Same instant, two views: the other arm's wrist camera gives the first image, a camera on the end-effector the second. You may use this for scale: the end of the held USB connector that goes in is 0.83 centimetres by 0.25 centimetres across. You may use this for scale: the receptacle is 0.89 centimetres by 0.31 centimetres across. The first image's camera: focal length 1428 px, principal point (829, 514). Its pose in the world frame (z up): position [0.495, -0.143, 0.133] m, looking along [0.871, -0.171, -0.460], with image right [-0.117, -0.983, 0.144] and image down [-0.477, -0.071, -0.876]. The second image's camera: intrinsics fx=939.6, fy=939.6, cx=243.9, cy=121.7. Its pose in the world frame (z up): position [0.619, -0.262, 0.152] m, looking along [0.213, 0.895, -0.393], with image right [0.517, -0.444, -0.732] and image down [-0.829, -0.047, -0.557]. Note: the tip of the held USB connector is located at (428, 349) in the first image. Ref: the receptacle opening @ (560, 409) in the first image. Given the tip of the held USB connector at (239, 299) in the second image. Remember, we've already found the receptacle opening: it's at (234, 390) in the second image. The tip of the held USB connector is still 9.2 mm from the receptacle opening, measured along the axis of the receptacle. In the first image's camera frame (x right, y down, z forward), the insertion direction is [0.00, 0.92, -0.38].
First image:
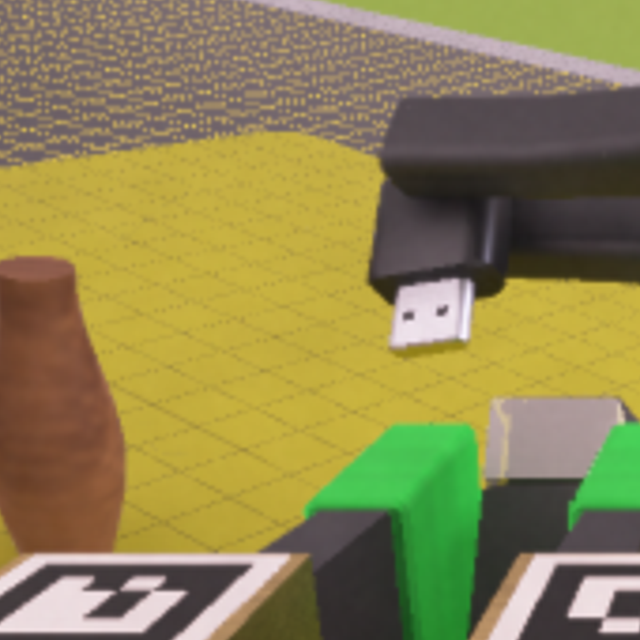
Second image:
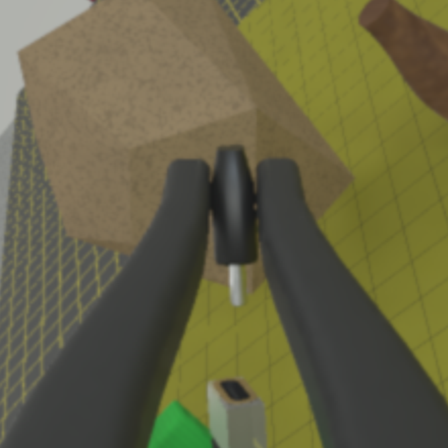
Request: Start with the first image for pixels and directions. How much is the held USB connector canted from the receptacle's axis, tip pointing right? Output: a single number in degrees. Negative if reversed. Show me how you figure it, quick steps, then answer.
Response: Tip at (428, 349)
10 mm back along its center line: (439, 261)
If it were straight, that would be at (439, 261)
The difference has a component of 0.0 px left
At about 10.45 px/mm, that's 0.0 / 10.45 = 0.0 mm
Its rear end leans asin(0.0 / 10) = 0° that way
Final answer: 0
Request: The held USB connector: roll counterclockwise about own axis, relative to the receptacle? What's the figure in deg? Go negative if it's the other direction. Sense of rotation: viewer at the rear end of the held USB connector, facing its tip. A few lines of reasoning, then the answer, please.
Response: Across its tip, its midline runs from (390, 355) to (466, 344)
Matched to the receptacle, that would run from (386, 349) to (470, 349)
So it's rolled about 15° clockwise
Final answer: -15
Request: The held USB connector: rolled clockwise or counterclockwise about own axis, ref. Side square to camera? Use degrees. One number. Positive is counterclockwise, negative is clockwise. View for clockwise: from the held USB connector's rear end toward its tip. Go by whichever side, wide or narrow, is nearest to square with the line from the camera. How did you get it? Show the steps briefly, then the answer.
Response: Across its tip, its midline runs from (390, 355) to (466, 344)
Square to the camera, that would run from (384, 343) to (471, 355)
So it's rolled about 33° clockwise
Final answer: -33
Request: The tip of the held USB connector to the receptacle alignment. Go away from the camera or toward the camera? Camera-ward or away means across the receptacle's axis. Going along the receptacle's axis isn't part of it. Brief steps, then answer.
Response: The first image: tip at (428, 349), receptacle at (560, 409)
The second image: tip at (239, 299), receptacle at (234, 390)
Let g be the gap along the axis, d the offset away from the first image's camera, and s the offset to the right in the first image
s ≈ -12.6 mm
In the first image it looks 4.6 mm out along the axis: 0.9 g - 0.44 d - 0.02 s = 4.6
In the second image it looks 1.7 mm across the axis (right is positive): 0.88 d + 0.48 s = 1.7
Solving: g = 9.1 mm, d = 8.8 mm
Final answer: Toward
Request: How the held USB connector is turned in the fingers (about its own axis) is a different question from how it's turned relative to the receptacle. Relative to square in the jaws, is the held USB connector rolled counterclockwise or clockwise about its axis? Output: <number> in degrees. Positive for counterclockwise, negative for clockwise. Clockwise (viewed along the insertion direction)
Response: 0
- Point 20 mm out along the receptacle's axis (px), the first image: (575, 223)
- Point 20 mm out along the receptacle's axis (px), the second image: (226, 254)
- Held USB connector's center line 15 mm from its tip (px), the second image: (233, 207)
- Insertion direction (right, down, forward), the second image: [0.06, 0.99, 0.08]
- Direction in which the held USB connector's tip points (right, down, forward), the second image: [0.06, 0.99, 0.08]
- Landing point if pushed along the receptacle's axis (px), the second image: (243, 355)
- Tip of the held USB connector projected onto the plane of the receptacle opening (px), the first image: (417, 435)
